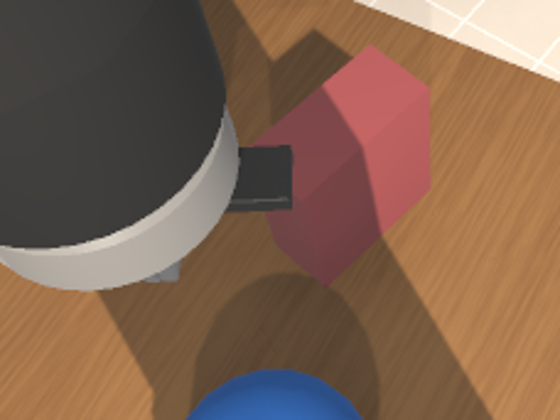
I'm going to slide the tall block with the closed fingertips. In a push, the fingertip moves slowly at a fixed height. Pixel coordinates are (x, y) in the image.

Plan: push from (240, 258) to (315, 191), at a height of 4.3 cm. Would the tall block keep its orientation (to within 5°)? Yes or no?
Yes
